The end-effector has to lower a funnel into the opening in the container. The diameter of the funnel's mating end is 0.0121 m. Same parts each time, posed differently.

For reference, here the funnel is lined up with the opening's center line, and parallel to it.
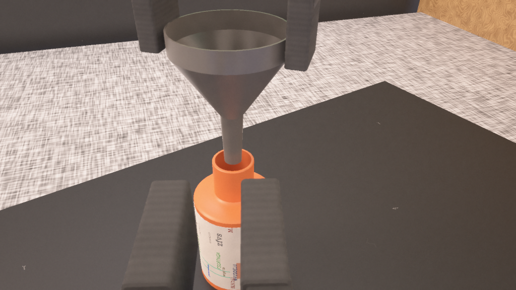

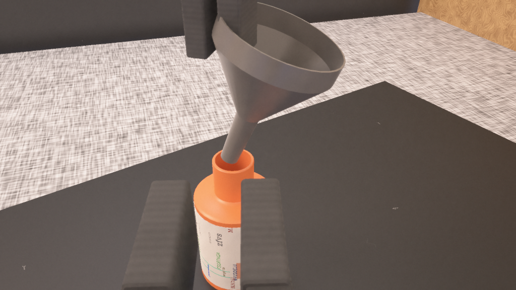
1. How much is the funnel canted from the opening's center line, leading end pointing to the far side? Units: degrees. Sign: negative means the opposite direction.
6

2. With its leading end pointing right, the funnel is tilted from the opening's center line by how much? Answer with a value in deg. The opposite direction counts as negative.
-20

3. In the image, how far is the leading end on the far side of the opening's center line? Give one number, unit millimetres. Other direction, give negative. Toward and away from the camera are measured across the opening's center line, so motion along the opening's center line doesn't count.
-6
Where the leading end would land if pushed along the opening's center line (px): (229, 166)

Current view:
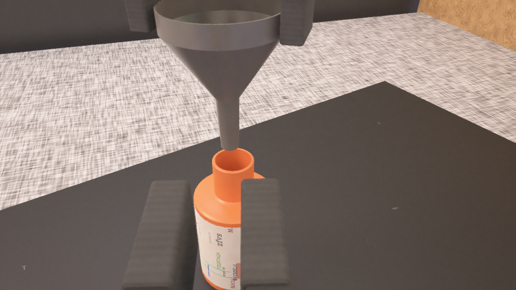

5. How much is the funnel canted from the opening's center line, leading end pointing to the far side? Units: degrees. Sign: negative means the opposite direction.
0

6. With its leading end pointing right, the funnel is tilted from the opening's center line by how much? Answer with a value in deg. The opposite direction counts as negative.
1

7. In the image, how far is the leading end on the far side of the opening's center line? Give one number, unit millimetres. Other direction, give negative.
-1
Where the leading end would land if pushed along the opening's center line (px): (230, 161)
